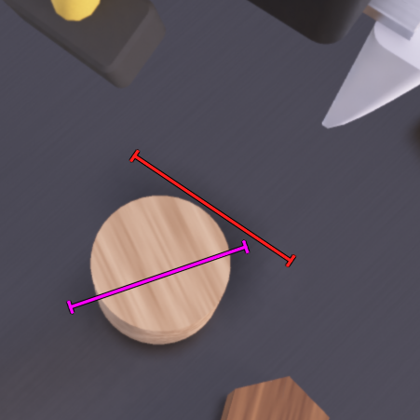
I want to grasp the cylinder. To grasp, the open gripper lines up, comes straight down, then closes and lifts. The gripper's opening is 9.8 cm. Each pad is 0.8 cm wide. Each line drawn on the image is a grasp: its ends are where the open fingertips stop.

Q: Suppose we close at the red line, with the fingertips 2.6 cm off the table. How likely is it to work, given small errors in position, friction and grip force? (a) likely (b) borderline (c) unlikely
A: c
